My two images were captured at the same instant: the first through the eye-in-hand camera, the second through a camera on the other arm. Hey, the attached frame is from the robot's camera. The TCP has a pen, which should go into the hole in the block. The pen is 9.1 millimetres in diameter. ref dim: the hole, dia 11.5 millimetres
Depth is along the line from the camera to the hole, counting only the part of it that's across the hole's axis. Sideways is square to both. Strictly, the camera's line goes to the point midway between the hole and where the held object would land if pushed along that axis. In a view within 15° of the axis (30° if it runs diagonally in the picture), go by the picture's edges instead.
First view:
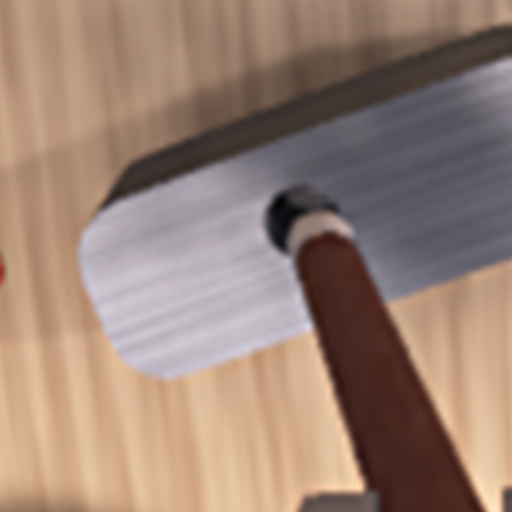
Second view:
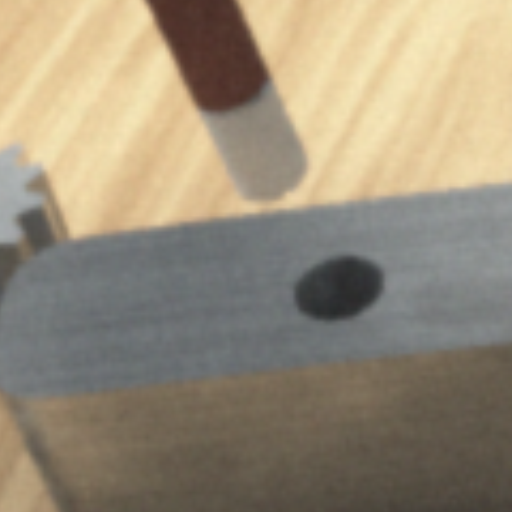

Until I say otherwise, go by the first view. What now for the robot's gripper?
Swing the pen's tail end 7° left and 4° down in the image, pivoting on its leading end. Shift the pen 4 mm left and 2 mm down in the image. Then push it straight in.
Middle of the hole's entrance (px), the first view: (301, 222)
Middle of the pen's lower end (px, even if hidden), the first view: (319, 242)
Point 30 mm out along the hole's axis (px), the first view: (289, 278)
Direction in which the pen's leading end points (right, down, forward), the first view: [-0.15, -0.35, 0.93]
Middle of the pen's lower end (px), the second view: (275, 181)
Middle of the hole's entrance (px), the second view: (339, 288)
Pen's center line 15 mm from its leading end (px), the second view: (229, 83)
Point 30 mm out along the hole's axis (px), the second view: (288, 94)
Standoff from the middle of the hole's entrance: 18 mm
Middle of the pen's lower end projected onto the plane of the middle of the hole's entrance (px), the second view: (307, 294)
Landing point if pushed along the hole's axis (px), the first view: (325, 210)
